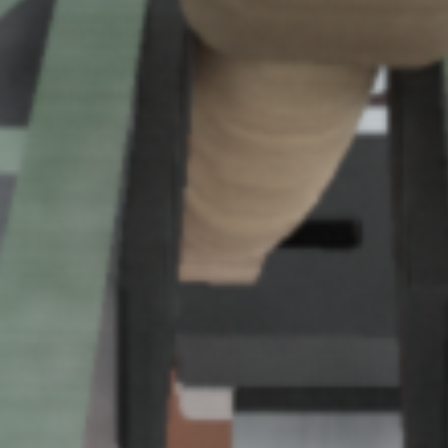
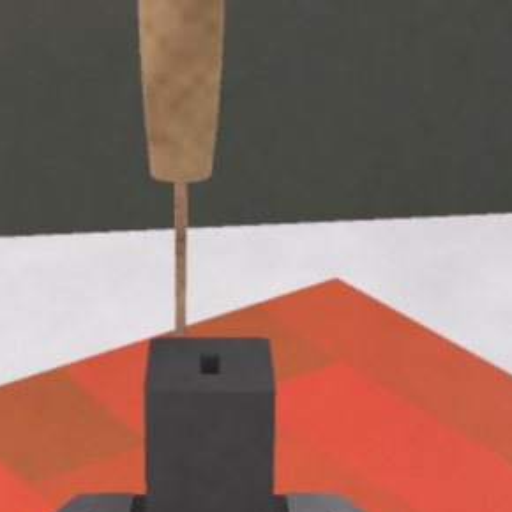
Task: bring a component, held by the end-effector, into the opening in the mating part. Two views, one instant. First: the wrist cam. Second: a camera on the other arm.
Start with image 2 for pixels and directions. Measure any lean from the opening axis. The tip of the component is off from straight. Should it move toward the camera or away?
toward
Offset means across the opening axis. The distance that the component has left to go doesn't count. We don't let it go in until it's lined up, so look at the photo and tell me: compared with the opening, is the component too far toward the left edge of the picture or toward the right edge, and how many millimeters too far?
Toward the left edge, 2 mm
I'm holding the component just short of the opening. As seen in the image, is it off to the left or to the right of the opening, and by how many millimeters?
To the left, 2 mm
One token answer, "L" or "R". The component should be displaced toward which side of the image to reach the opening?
R
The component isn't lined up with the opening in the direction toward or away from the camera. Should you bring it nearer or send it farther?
Nearer
